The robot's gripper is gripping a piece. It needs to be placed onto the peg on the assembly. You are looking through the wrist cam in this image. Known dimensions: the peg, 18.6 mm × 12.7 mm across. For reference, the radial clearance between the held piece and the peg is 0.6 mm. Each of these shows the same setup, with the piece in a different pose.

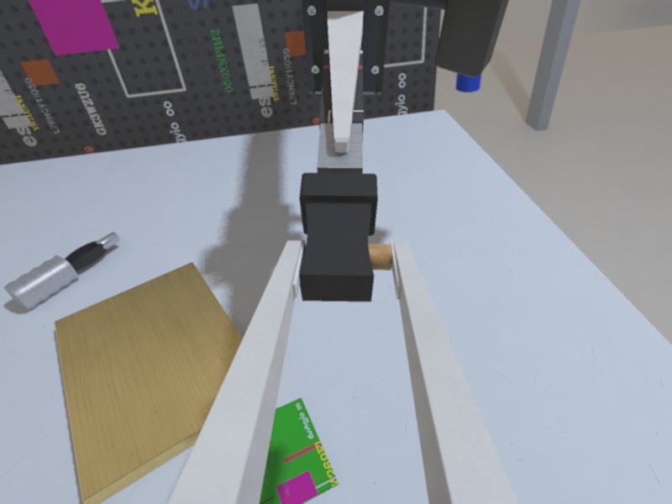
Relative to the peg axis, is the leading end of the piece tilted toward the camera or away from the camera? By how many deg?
0°

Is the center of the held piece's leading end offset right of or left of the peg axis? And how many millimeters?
0.0 mm

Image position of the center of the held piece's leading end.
(339, 193)

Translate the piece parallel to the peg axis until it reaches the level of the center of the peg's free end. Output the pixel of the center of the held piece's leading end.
(339, 179)

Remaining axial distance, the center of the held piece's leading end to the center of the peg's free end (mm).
8.4 mm

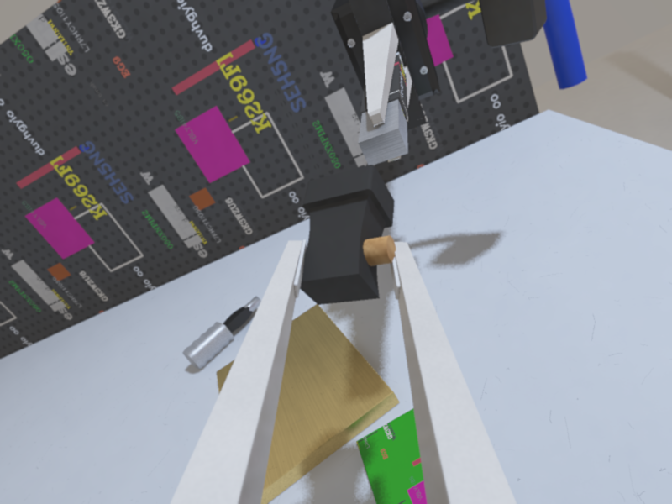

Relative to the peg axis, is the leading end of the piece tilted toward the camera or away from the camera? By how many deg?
Toward, 13°

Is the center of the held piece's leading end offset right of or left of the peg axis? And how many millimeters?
Left, 11.5 mm

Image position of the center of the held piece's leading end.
(351, 191)

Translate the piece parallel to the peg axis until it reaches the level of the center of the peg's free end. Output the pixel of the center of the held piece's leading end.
(356, 155)

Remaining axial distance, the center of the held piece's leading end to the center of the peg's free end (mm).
28.2 mm

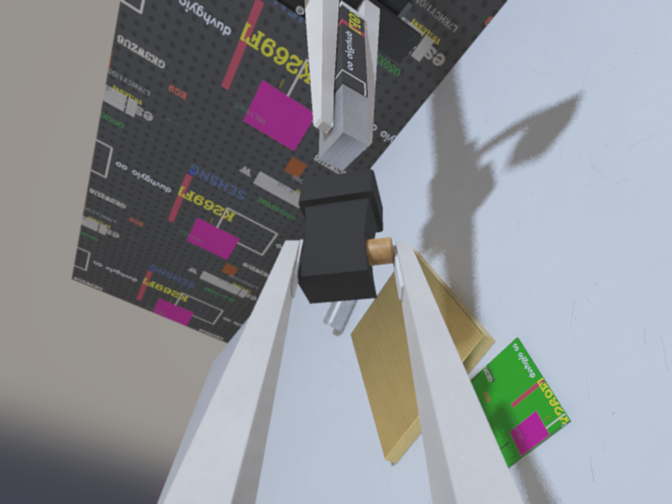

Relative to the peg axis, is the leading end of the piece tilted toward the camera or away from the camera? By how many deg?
Away, 8°

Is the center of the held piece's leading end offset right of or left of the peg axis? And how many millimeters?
Right, 0.1 mm

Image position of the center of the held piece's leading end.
(343, 195)

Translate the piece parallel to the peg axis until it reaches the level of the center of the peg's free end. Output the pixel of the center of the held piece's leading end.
(343, 158)

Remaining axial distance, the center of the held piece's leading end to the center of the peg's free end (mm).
19.9 mm

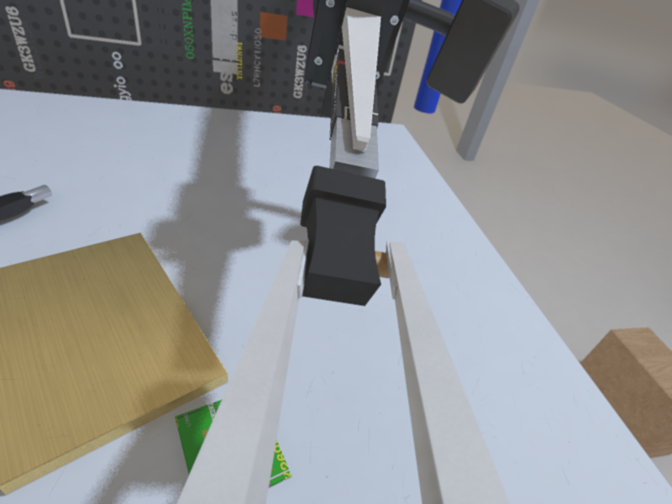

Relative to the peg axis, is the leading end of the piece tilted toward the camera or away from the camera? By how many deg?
Toward, 3°

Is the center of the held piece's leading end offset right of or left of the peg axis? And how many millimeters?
Left, 4.3 mm

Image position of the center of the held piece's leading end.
(342, 192)

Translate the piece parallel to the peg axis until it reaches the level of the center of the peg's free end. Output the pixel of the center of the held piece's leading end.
(343, 173)

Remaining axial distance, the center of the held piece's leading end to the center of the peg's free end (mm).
11.0 mm

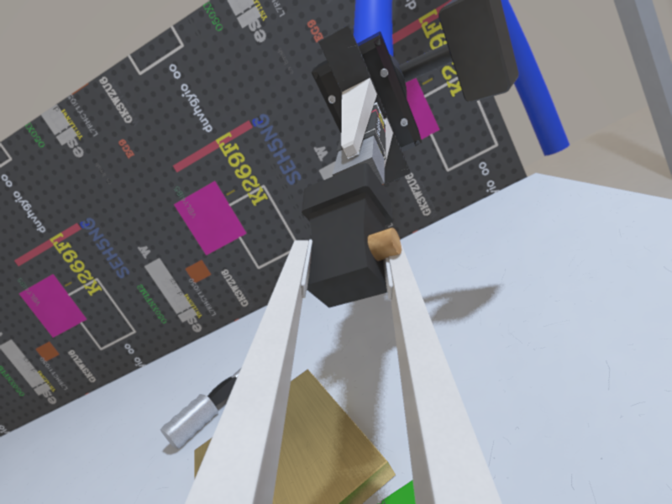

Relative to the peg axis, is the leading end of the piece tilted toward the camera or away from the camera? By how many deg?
Toward, 20°

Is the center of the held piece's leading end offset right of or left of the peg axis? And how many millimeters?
Left, 3.2 mm

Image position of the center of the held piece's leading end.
(348, 194)

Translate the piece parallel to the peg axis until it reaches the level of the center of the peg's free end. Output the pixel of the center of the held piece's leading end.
(350, 182)

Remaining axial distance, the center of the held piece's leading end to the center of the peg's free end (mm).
11.4 mm

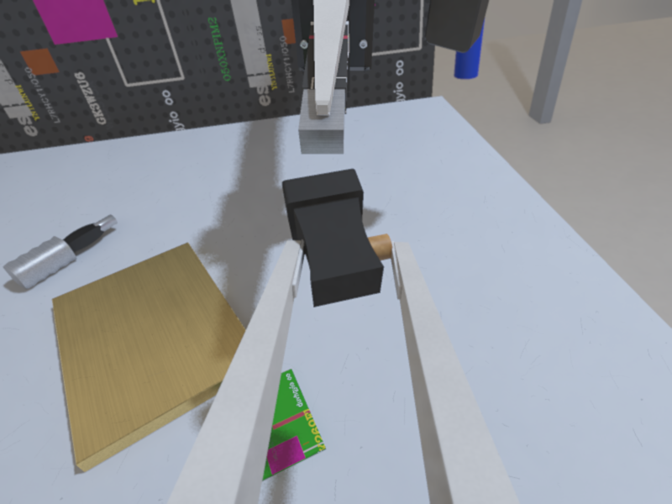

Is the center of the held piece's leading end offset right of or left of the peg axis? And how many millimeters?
Right, 1.1 mm

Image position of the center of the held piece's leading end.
(320, 194)

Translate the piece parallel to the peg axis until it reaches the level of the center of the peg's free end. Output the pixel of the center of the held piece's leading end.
(323, 155)

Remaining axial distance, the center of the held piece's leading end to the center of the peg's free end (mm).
23.9 mm

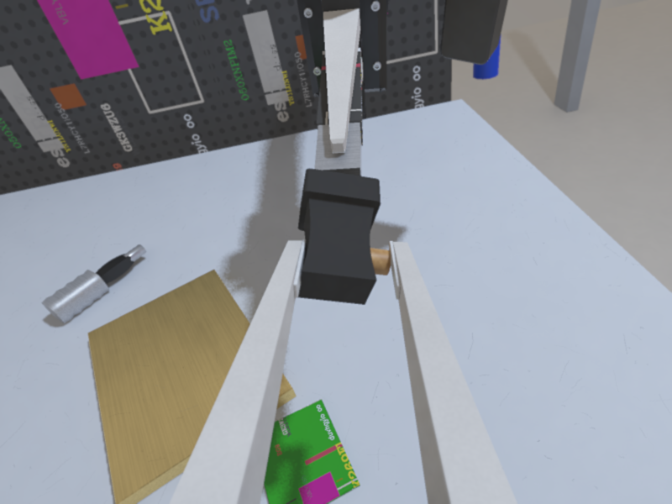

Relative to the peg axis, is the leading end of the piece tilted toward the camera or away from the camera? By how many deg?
0°

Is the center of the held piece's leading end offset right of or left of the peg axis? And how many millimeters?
0.0 mm

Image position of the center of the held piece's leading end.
(338, 193)

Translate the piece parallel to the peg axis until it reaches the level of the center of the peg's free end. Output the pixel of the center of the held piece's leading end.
(338, 180)

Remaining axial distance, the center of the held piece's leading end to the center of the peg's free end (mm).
7.4 mm

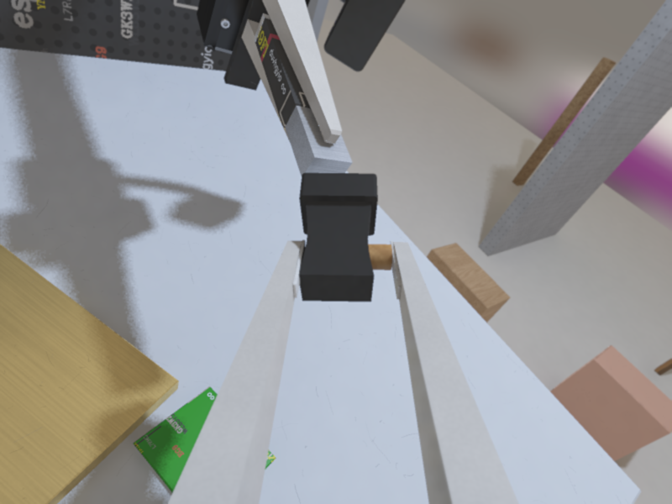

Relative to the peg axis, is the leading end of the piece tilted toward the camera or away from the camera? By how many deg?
Away, 14°

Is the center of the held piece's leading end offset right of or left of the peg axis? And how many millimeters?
Right, 1.4 mm

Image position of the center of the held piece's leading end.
(339, 193)

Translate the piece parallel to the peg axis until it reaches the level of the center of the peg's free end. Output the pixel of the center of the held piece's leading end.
(329, 167)

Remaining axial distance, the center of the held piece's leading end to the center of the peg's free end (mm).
14.2 mm
